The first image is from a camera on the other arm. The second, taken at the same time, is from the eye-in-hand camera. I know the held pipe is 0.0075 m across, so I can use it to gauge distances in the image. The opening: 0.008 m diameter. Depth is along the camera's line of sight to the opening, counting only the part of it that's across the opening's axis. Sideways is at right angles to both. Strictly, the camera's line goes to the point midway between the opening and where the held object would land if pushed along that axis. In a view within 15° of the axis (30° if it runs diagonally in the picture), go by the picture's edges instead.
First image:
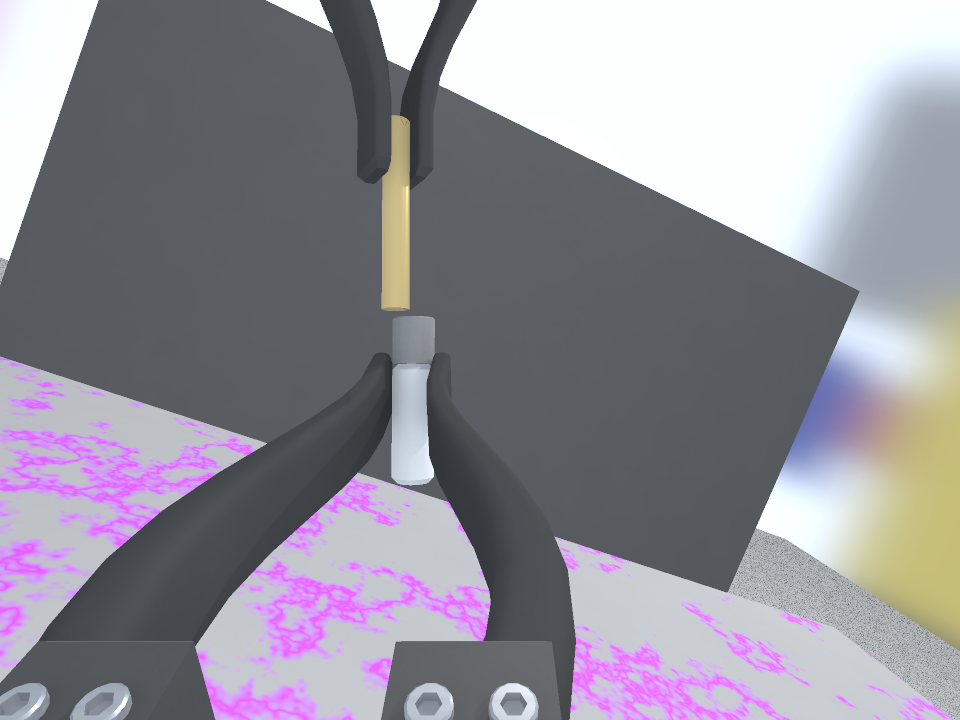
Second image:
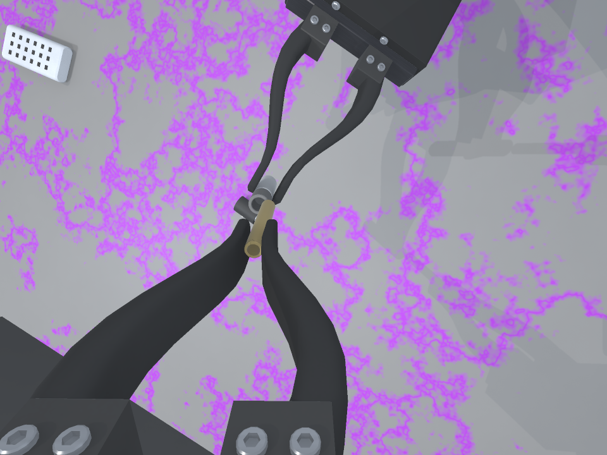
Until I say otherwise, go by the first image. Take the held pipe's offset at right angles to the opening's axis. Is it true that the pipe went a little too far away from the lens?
No
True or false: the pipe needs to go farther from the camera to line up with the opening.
True
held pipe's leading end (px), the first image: [395, 309]
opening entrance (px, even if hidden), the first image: [413, 318]
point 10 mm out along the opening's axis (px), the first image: [414, 282]
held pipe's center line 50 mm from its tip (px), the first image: [396, 130]
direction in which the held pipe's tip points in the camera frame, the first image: [0.00, 1.00, -0.05]
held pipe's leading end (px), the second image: [268, 206]
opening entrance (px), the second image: [258, 204]
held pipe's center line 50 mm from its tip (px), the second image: [254, 247]
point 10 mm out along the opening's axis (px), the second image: [256, 210]
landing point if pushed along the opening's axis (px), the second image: [268, 205]
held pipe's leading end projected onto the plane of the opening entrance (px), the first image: [395, 316]
